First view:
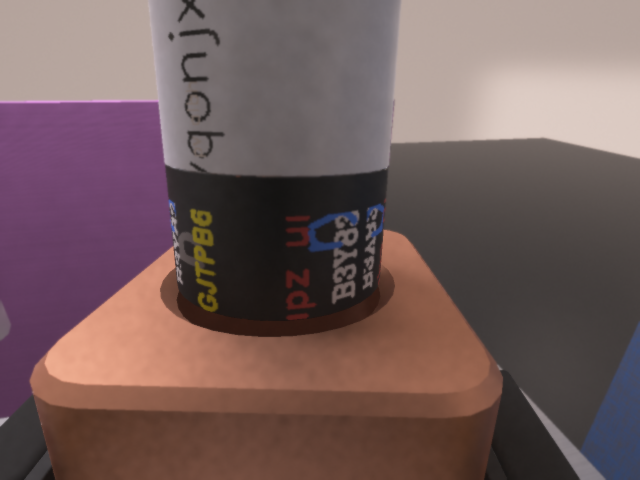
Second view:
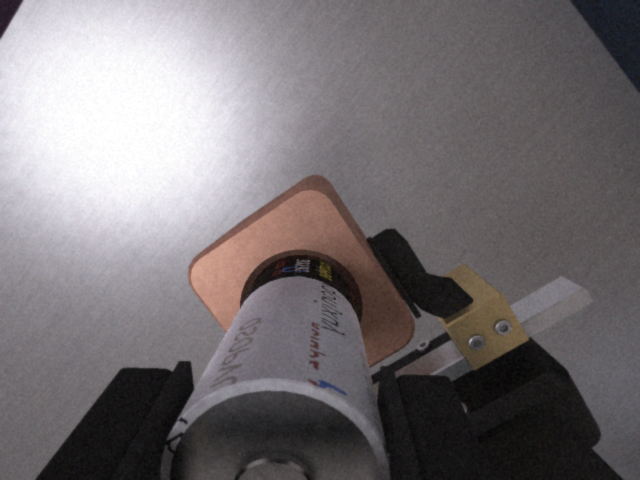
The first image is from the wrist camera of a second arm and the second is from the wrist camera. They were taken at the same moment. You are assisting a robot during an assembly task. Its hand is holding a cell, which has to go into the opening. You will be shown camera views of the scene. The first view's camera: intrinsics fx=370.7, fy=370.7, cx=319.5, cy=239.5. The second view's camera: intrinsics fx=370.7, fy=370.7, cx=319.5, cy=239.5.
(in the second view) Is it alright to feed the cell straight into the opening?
Yes. It's lined up and straight, so slide it straight in.
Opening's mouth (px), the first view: [281, 274]
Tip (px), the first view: [281, 273]
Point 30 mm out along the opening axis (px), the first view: [277, 20]
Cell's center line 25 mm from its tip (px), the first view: [279, 68]
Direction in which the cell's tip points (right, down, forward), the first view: [-0.02, 0.95, 0.30]
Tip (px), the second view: [301, 309]
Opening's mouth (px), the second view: [301, 309]
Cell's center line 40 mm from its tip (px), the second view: [284, 423]
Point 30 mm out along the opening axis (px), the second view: [290, 381]
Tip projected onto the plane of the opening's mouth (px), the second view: [301, 309]
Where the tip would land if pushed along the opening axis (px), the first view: [281, 274]
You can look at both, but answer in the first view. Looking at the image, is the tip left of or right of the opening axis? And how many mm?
0.0 mm
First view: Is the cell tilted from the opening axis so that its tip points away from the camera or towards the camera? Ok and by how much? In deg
0 degrees
